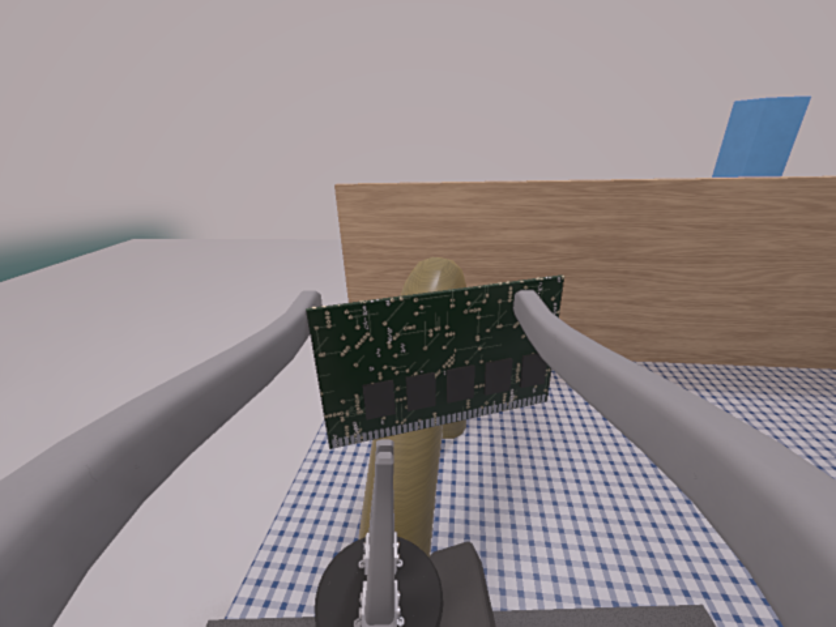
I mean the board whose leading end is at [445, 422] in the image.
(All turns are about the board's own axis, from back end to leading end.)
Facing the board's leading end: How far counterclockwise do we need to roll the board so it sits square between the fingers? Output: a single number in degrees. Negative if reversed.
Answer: 16
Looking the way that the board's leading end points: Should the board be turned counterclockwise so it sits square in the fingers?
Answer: no
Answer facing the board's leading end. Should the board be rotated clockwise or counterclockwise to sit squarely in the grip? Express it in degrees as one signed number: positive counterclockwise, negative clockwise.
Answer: 16
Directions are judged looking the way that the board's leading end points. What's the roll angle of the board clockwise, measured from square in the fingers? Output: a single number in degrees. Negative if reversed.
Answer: -16
